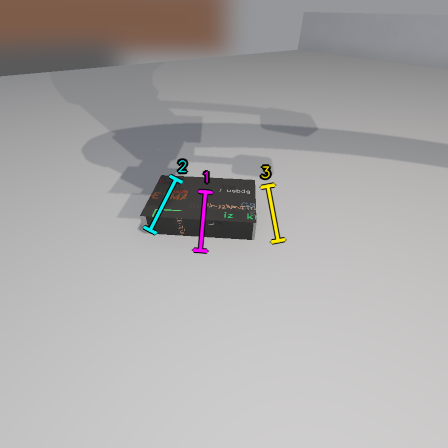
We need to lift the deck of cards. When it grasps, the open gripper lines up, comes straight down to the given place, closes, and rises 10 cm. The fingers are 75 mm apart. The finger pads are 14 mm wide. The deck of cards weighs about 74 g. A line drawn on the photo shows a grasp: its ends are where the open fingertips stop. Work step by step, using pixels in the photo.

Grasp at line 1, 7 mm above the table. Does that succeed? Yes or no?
Open fingertips: [205, 191] and [200, 250]
Way in: a finger hits the deck of cards at [212, 181].
Answer: No
